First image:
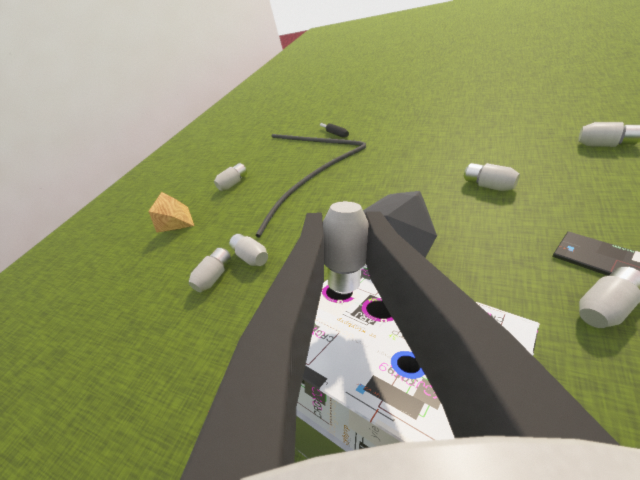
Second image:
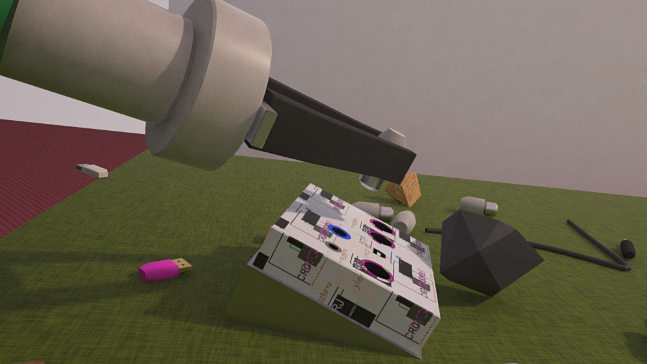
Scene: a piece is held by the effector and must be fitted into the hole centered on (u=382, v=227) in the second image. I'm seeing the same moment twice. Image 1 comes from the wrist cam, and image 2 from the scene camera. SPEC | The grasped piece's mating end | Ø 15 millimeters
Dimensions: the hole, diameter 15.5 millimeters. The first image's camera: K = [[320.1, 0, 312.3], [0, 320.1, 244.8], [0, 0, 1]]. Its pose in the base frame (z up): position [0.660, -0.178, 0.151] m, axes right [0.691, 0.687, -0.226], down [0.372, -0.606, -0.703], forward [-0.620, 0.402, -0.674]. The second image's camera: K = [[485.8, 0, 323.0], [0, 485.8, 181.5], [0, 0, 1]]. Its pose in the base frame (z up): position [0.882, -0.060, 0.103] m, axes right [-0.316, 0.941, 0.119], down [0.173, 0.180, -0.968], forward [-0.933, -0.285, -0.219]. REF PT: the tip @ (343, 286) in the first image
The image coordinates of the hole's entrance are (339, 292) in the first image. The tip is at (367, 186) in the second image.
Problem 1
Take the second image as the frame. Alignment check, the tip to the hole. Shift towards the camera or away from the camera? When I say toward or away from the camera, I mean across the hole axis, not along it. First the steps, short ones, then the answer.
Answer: The second image: tip at (367, 186), hole at (382, 227)
The first image: tip at (343, 286), hole at (339, 292)
Let g be the gap along the axis, d the offset away from the second image's camera, and s the offset to the right in the second image
s ≈ -21.3 mm
In the second image it looks 17.6 mm out along the axis: 0.96 g + 0.27 d + 0.01 s = 17.6
In the first image it looks 1.9 mm across the axis (right is positive): -0.8 d + 0.6 s = 1.9
Solving: g = 23.7 mm, d = -18.3 mm
Final answer: away
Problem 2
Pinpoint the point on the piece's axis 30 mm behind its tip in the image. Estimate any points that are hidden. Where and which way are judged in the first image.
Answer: (345, 227)
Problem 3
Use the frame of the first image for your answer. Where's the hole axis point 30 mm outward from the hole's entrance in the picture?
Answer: (340, 246)
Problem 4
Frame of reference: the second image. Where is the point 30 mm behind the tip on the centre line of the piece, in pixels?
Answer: (390, 145)
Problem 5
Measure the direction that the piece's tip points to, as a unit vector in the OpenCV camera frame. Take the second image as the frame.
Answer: [-0.45, 0.86, 0.25]
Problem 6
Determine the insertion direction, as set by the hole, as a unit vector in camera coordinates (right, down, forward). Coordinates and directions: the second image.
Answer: [-0.45, 0.86, 0.25]
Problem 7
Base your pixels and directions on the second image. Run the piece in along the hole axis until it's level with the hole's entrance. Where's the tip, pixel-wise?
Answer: (350, 218)
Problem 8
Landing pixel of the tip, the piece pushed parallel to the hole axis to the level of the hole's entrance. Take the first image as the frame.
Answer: (342, 326)
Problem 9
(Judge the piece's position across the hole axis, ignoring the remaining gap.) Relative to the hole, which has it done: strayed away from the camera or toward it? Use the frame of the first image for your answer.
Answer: toward
